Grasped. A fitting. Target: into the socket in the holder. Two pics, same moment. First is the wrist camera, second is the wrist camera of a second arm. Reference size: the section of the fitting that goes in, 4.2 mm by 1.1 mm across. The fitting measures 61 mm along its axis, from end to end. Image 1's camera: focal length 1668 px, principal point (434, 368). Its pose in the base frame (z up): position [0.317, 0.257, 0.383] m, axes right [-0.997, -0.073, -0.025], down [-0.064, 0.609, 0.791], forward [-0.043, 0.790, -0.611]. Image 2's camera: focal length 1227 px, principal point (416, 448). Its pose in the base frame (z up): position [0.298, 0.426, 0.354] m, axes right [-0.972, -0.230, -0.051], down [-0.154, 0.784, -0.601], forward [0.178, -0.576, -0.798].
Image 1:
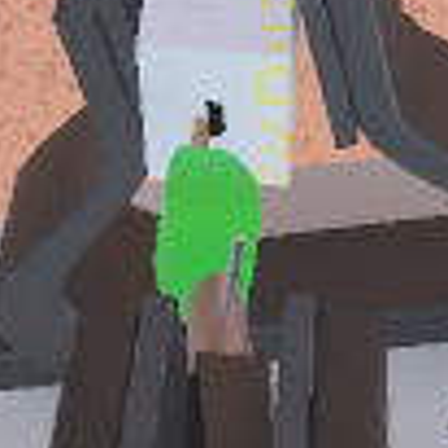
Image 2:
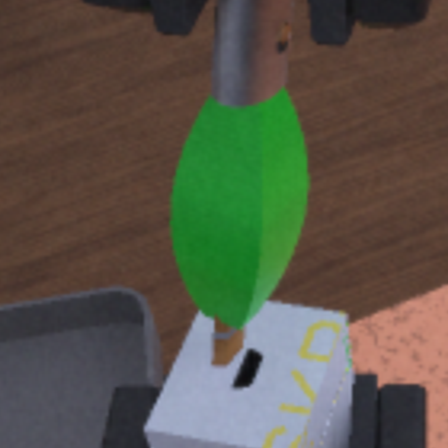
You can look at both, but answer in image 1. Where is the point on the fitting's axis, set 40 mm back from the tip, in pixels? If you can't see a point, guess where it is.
(227, 441)

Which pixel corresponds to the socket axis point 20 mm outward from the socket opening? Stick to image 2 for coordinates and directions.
(210, 191)

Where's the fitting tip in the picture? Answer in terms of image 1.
(198, 134)

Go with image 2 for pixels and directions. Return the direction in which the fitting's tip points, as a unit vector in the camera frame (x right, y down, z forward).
[-0.16, 0.71, 0.68]

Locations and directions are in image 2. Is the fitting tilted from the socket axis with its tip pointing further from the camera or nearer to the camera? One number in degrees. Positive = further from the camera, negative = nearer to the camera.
-7

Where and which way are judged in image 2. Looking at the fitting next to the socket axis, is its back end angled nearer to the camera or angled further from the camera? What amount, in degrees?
further, 7°

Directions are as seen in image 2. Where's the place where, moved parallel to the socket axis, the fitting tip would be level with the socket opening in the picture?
(232, 368)

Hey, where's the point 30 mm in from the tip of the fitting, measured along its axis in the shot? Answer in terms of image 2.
(254, 18)

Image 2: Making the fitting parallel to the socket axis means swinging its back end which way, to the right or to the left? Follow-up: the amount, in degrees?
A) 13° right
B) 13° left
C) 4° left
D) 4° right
B

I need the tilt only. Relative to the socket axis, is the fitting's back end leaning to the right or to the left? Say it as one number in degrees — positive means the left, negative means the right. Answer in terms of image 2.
-13

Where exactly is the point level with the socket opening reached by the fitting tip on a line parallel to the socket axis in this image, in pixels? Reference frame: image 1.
(199, 120)

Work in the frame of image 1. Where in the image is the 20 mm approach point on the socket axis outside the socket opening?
(195, 290)

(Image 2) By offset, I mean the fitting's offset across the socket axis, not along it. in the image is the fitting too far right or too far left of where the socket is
too far left

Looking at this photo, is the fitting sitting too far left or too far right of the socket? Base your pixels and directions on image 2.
It's sitting too far left.

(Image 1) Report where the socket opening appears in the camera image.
(215, 119)

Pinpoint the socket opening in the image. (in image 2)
(248, 369)

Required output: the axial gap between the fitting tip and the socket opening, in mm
2 mm

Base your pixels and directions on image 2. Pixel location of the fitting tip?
(229, 354)

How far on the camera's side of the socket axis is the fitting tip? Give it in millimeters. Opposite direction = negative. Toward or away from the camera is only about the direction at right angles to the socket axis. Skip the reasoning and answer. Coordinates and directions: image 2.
0

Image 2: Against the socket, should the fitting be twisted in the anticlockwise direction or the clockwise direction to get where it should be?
anticlockwise
